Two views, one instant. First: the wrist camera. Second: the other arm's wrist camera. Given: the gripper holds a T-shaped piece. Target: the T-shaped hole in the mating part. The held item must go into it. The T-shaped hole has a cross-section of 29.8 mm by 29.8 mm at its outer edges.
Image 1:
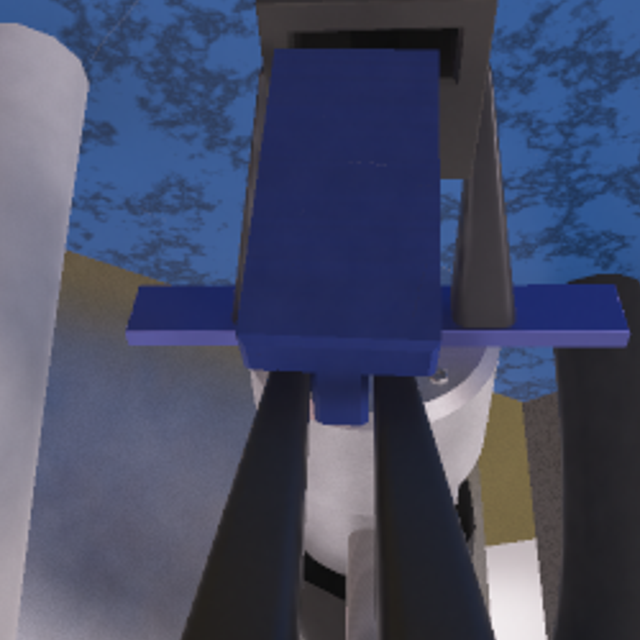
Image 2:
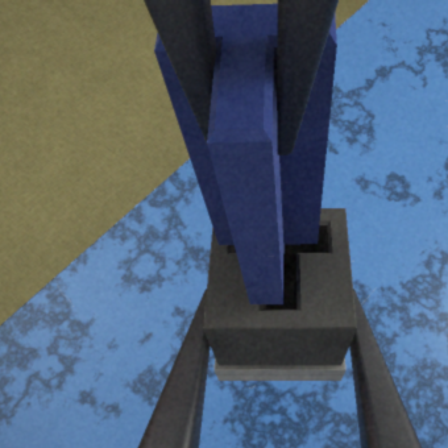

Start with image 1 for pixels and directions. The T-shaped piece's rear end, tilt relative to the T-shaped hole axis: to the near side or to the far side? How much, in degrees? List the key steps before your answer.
Leading end at [356, 106]
50 mm back along its center line: [343, 325]
If it were straight, that would be at [353, 311]
The difference has a component of 15.4 px to the far side
At about 3.66 px/mm, that's 15.4 / 3.66 = 4.2 mm
Its rear end leans asin(4.2 / 50) = 5° that way, so its leading end points to the near side
Answer: far side, 5°

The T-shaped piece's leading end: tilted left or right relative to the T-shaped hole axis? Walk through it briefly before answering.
Leading end at [356, 106]
50 mm back along its center line: [343, 325]
If it were straight, that would be at [353, 311]
The difference has a component of 10.5 px left
At about 6.17 px/mm, that's 10.5 / 6.17 = 1.7 mm
Its rear end leans asin(1.7 / 50) = 2° that way, so its leading end points right
Answer: right

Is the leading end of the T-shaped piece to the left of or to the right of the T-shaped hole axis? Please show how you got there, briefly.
Leading end at [356, 106], T-shaped hole at [374, 101]
Gap along the axis ≈ 1.4 mm
Pushed straight in, it lands at [356, 101]
Its miss has a component of 18.1 px left
Scale that way ≈ 5.11 px/mm
Offset = 18.1 / 5.11 = 3.5 mm
Answer: left
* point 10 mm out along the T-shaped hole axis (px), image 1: [374, 136]
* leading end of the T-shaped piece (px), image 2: [267, 260]
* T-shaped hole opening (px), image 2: [280, 263]
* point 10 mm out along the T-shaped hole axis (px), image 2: [280, 242]
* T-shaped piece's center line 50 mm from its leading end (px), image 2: [250, 124]
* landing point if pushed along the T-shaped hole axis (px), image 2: [268, 262]
